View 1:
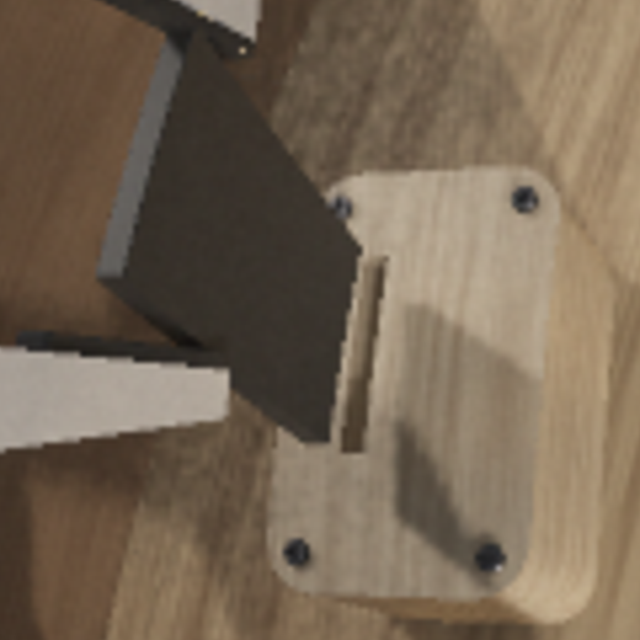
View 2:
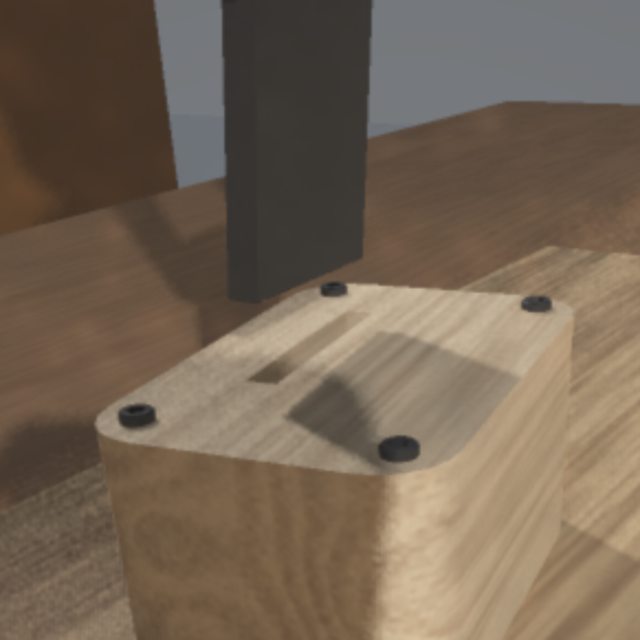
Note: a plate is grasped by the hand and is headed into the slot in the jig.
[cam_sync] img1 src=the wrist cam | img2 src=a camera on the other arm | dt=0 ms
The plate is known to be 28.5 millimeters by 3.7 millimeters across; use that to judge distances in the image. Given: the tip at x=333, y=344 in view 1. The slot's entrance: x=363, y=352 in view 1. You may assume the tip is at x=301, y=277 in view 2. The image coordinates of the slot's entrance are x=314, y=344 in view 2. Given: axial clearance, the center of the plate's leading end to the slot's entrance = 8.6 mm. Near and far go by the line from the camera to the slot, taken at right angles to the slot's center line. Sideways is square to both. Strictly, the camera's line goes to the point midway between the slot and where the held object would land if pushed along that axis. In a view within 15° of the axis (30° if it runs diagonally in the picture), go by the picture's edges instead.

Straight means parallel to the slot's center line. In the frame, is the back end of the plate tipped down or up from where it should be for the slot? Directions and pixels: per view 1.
up
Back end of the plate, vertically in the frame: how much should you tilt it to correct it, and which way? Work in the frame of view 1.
5°, down
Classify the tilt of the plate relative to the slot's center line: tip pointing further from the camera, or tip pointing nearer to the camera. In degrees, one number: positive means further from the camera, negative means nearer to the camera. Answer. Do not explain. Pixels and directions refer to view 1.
+1
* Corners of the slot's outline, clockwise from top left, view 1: x=364, y=257, x=388, y=256, x=364, y=453, x=339, y=452
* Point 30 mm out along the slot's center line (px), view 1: x=263, y=280
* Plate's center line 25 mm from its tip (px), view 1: x=258, y=268
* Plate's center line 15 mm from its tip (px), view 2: x=302, y=143
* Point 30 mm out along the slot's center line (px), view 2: x=295, y=80
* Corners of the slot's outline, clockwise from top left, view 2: x=245, y=381, x=345, y=311, x=372, y=313, x=276, y=384
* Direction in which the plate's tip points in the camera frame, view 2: [-0.04, 0.87, 0.49]
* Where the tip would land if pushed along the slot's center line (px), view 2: x=306, y=347
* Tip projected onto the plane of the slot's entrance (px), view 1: x=359, y=363
